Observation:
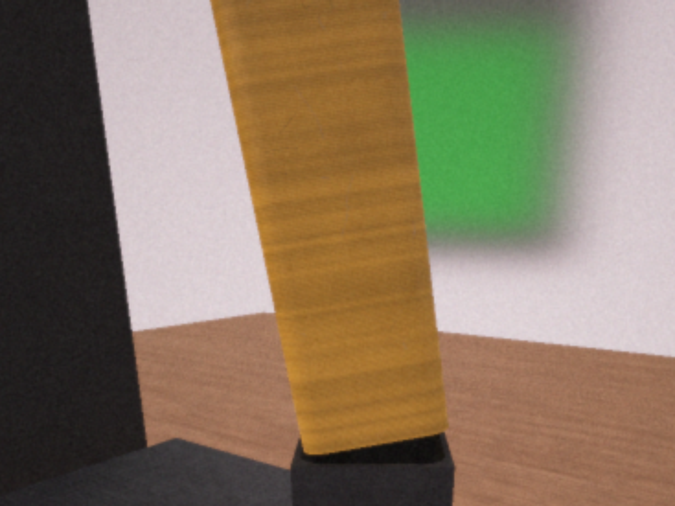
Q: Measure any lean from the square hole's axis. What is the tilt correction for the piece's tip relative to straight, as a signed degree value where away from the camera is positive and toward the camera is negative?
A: +2°

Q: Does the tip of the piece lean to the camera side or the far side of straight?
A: It leans to the camera side, by 2°.

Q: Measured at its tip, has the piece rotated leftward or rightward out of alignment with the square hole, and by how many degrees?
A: Rightward, 9°

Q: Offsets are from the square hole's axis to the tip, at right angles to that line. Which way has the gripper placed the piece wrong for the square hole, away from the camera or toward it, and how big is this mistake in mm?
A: Toward the camera, 3.1 mm.

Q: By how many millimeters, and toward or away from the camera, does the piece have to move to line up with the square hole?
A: 3.1 mm away from the camera.

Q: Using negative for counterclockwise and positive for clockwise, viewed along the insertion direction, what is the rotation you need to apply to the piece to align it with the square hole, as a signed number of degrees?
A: +5°
